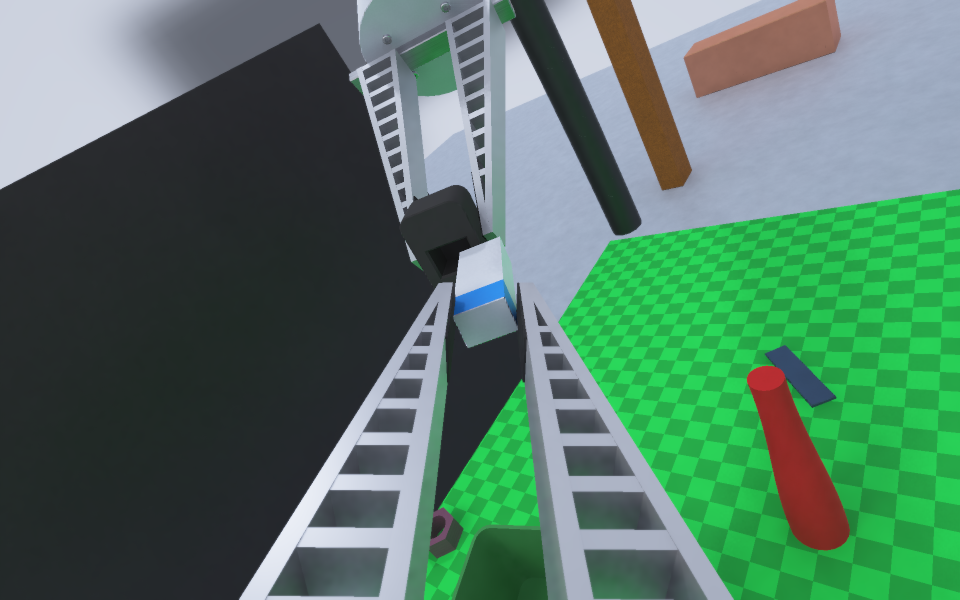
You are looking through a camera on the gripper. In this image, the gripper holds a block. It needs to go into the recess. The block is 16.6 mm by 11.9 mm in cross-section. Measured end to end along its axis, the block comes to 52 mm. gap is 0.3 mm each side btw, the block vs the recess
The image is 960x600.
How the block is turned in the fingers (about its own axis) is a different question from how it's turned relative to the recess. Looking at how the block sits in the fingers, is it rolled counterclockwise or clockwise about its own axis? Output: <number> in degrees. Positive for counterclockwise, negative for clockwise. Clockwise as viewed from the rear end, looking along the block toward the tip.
+22.6
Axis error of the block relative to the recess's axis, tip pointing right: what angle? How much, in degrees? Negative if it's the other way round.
-3.6
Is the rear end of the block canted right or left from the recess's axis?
Right
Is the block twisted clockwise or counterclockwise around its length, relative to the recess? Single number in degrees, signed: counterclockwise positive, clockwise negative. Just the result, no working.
-1.6
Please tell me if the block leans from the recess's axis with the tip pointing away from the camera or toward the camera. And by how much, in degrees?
Away, 9.4°
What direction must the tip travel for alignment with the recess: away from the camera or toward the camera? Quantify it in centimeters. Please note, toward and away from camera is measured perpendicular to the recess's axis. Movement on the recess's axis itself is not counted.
Away, 0.74 cm
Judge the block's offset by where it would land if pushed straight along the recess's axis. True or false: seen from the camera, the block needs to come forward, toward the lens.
False
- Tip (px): (485, 257)
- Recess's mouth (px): (453, 258)
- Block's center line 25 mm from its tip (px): (485, 285)
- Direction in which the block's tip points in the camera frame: [0.01, -0.46, 0.89]
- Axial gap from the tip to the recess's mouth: 0.55 cm
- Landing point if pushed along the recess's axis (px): (487, 250)
